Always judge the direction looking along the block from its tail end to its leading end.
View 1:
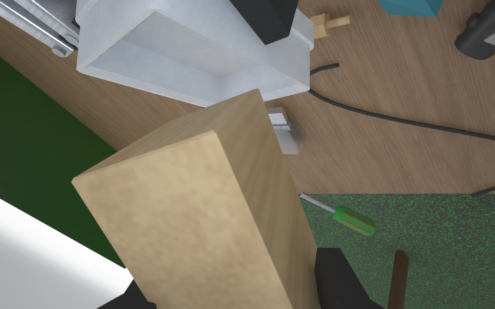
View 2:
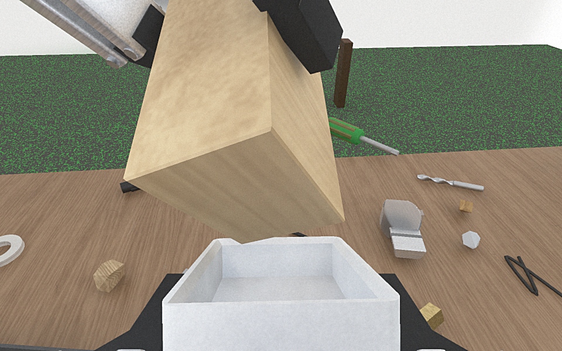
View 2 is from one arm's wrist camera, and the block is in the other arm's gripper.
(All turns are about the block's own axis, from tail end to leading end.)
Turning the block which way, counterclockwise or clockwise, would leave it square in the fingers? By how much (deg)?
Clockwise, 11°

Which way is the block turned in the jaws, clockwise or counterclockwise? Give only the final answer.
Counterclockwise
